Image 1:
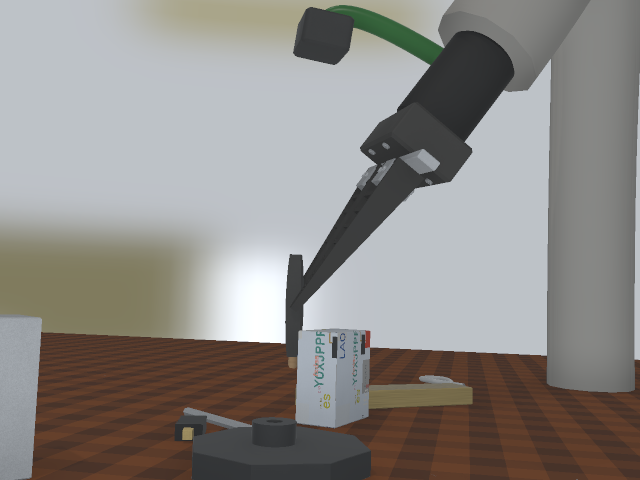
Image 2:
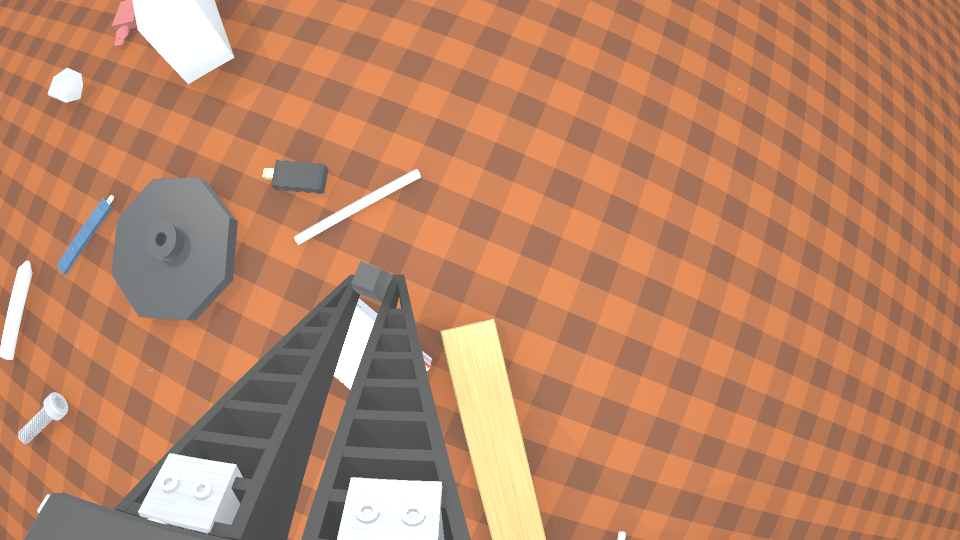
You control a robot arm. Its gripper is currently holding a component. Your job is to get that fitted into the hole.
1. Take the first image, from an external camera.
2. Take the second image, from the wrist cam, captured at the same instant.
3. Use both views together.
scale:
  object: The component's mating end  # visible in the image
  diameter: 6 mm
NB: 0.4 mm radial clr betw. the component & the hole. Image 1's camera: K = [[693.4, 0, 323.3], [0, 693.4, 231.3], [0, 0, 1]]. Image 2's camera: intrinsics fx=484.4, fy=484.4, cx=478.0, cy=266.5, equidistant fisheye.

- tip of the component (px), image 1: [292, 368]
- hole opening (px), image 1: [274, 421]
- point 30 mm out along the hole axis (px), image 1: [277, 352]
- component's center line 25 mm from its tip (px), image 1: [294, 327]
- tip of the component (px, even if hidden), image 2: [383, 293]
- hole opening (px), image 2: [160, 239]
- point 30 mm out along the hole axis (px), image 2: [128, 227]
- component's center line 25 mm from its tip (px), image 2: [379, 288]
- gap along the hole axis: 10.6 mm
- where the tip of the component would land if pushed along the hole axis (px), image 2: [386, 295]
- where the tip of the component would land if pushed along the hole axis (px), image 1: [292, 385]
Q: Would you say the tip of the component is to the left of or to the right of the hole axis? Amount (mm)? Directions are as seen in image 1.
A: 8.5 mm right
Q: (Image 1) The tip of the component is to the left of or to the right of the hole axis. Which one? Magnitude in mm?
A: 8.5 mm right
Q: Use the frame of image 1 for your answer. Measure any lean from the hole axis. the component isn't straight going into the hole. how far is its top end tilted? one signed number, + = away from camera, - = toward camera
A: +2°
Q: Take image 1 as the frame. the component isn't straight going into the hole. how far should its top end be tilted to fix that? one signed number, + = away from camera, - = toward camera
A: -2°
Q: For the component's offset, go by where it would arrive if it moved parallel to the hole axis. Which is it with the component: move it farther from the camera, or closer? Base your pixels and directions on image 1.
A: Move it closer to the camera, 122.5 mm.
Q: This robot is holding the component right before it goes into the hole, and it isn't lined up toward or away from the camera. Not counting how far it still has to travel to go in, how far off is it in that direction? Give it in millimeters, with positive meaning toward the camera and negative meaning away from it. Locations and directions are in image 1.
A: -122.5 mm
